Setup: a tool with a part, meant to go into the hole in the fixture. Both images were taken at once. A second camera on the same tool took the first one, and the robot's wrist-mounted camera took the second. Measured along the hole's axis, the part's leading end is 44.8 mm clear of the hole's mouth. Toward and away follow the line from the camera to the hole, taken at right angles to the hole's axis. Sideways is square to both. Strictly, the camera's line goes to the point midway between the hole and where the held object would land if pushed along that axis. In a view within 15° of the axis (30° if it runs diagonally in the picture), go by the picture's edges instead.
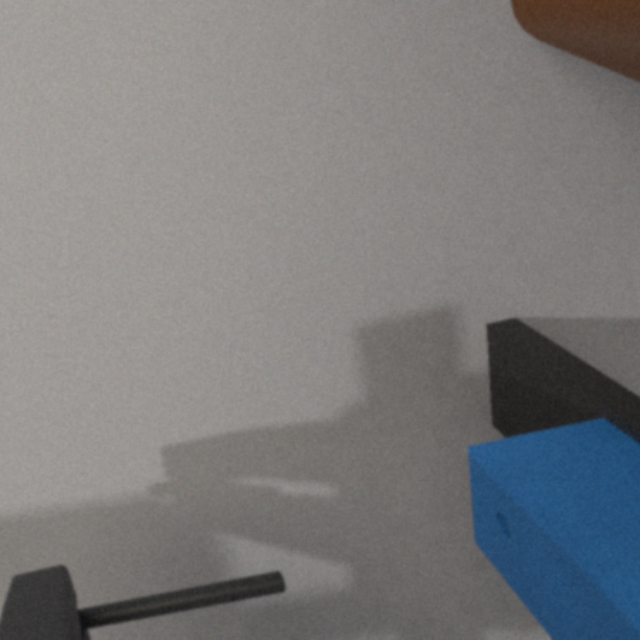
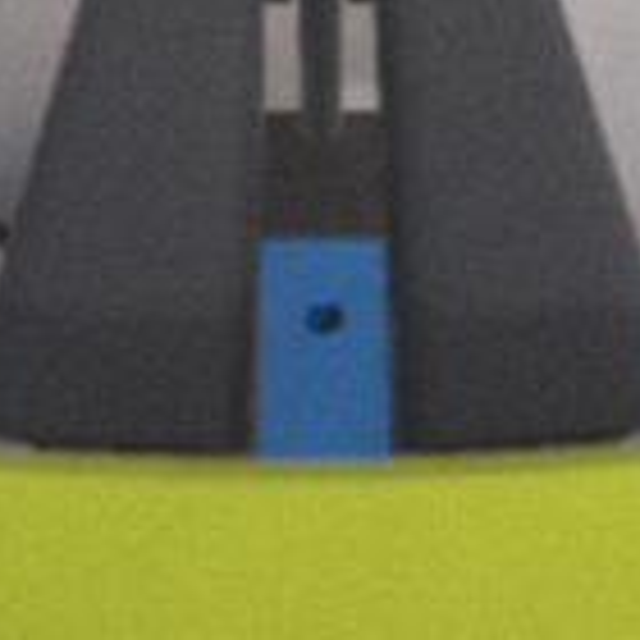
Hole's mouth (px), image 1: (503, 525)
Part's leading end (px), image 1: (283, 580)
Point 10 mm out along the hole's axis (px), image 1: (451, 535)
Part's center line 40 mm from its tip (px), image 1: (92, 617)
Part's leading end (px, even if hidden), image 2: (321, 132)
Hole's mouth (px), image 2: (323, 318)
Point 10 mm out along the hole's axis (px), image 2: (323, 277)
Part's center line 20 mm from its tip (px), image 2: (319, 13)
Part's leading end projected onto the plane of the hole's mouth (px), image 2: (324, 341)
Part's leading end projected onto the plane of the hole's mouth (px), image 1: (513, 537)

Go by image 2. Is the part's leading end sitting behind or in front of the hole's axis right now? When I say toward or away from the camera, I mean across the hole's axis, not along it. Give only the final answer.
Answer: In front
